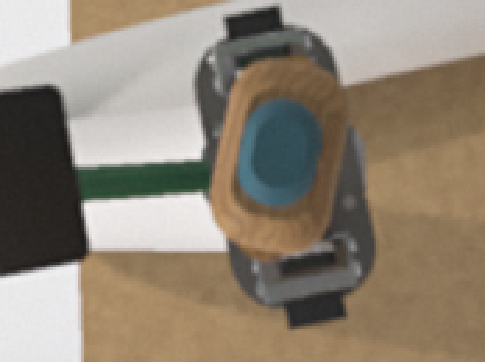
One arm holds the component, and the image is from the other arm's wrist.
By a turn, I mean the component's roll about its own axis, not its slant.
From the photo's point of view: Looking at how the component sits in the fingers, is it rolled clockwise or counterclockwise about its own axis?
clockwise
